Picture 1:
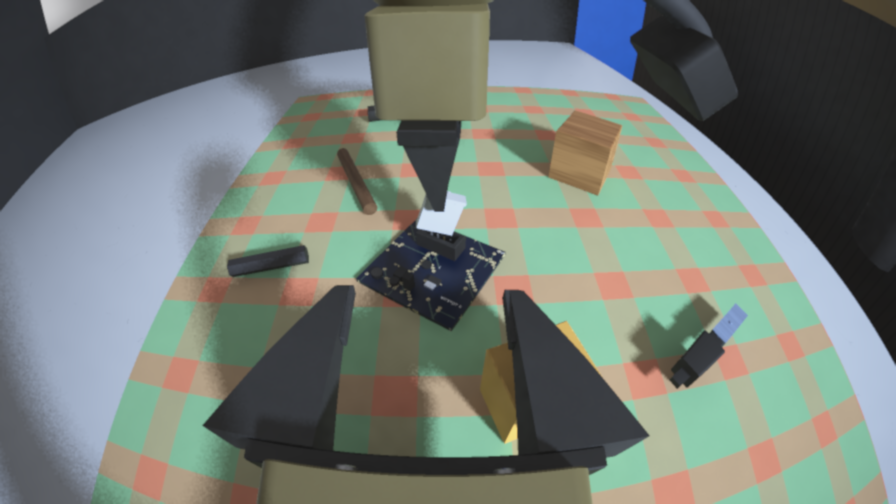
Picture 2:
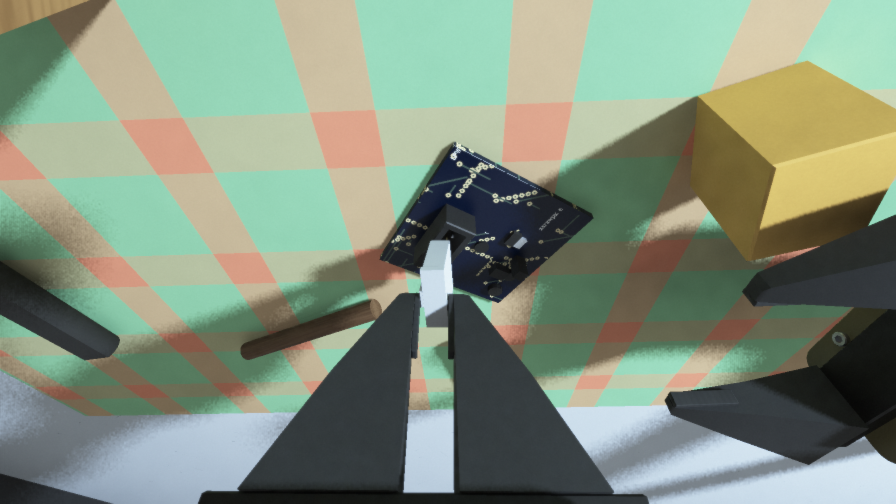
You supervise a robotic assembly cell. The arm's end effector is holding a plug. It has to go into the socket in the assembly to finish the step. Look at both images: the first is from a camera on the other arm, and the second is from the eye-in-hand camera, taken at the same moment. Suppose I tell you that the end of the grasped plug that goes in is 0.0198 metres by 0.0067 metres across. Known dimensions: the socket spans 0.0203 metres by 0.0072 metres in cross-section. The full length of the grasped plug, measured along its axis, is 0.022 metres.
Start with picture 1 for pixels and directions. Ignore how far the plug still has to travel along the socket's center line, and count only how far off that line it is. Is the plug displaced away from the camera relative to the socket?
Yes

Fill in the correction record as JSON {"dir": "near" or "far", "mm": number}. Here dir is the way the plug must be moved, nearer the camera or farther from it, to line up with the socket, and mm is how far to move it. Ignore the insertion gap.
{"dir": "near", "mm": 1}

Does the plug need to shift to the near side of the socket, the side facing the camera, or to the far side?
near

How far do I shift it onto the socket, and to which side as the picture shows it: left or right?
4 mm to the right

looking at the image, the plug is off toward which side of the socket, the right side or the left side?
the left side

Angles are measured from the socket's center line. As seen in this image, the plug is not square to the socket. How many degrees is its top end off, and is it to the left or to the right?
18.7 degrees, to the right

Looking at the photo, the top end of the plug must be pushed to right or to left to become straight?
left

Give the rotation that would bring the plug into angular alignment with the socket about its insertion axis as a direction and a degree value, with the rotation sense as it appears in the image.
clockwise 34.7 deg

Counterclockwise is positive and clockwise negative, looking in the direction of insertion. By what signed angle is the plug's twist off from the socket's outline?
+34.7°

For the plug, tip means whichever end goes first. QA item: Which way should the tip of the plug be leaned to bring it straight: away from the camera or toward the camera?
The tip should be leaned 4.1° away from the camera.

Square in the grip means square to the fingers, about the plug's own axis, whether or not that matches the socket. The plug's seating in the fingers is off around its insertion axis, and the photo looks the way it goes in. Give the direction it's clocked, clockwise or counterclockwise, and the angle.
counterclockwise, 6.3°

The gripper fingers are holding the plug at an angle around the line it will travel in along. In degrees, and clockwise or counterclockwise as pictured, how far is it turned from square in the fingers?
6.3 degrees, counterclockwise
